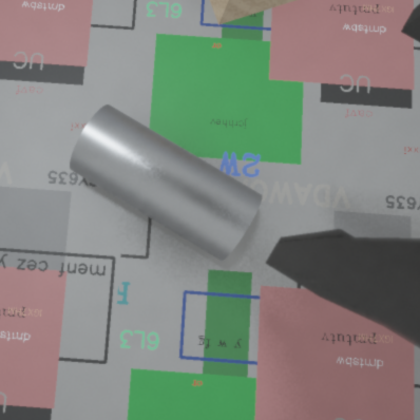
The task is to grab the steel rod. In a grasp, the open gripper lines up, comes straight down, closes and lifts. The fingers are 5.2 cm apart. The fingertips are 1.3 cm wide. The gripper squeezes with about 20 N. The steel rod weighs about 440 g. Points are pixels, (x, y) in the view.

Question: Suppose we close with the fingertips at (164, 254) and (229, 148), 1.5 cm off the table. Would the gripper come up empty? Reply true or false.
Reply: false
